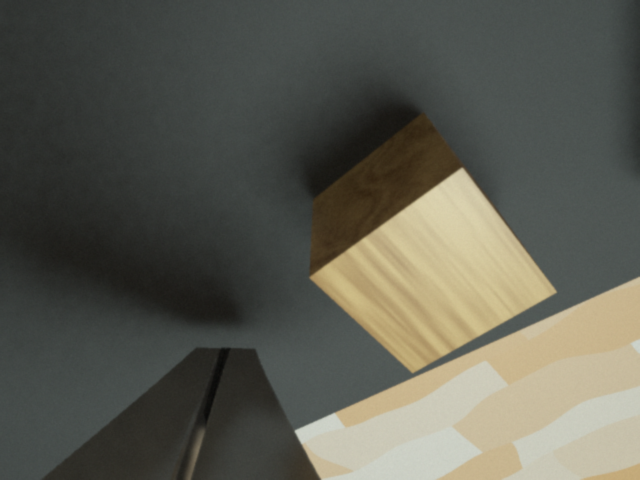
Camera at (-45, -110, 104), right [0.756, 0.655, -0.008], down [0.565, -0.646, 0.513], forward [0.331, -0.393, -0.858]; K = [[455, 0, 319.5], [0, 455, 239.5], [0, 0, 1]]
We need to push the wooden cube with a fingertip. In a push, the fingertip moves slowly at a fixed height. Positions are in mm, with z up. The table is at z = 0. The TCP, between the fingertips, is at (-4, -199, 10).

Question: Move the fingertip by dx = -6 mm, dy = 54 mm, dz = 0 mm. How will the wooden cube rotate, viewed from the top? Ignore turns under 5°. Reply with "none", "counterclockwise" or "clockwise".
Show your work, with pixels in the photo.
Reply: The push goes from (227, 355) to (341, 215).
In the photo, it goes mostly up.
The center of mass is at (418, 239). Projected to the push's height, it's at (413, 225).
The push's line passes left of the center of mass.
Pushing up, left of the center of mass, turns it clockwise.
Answer: clockwise
